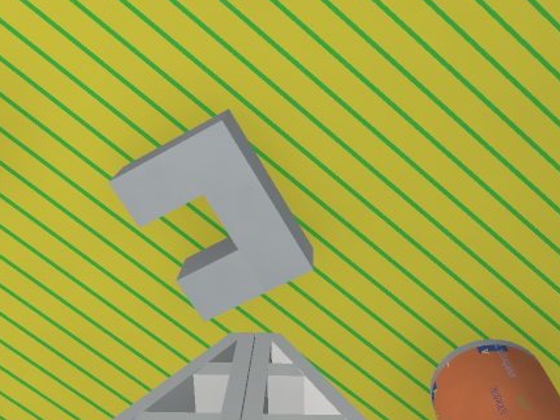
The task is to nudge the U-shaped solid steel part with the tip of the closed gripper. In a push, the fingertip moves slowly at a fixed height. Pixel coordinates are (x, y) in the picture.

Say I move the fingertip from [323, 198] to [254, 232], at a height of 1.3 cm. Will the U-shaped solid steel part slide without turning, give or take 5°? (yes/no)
no
